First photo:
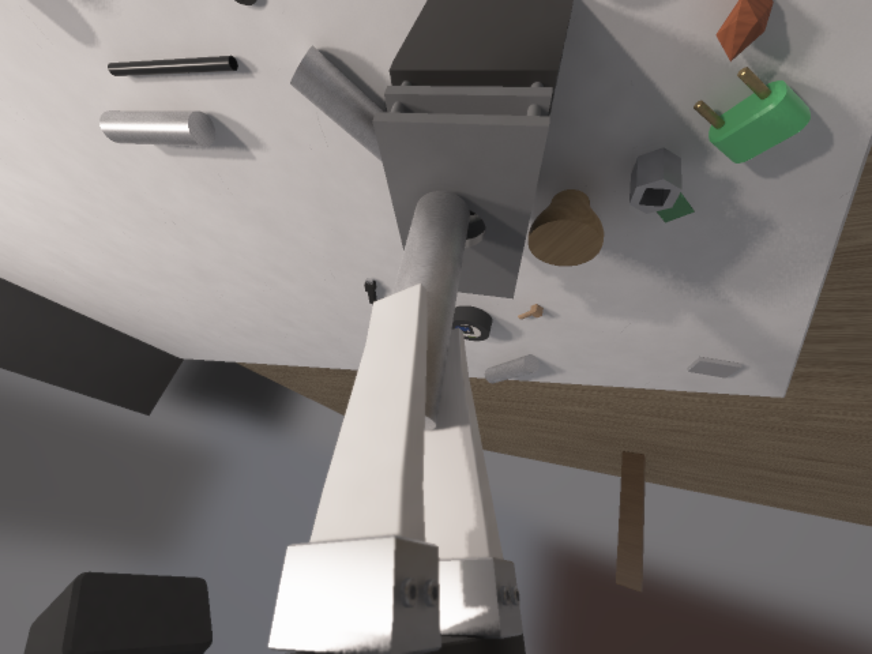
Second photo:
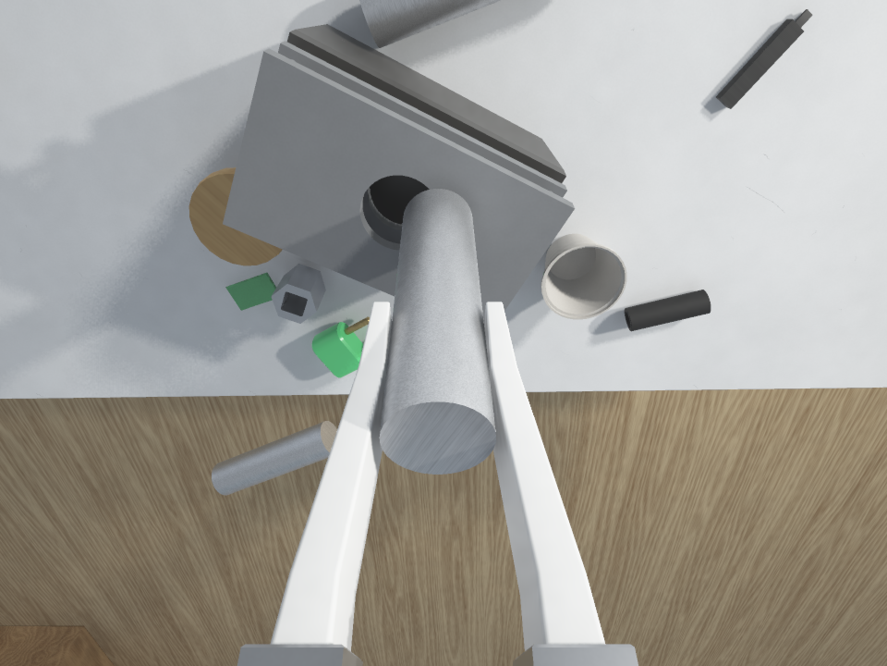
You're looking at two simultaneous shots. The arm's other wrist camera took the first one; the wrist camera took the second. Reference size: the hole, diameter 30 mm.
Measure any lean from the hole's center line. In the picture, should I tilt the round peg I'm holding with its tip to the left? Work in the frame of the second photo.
No
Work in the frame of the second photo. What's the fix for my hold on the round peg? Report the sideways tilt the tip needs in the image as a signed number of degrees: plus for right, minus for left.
3.6°
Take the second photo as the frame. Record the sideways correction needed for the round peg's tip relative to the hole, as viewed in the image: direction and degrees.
Right, 3.6°
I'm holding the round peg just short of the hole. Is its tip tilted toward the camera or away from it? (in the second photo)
Toward the camera.
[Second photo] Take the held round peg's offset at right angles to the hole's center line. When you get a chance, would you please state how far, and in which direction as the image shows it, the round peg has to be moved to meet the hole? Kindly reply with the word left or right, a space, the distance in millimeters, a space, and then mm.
left 14 mm
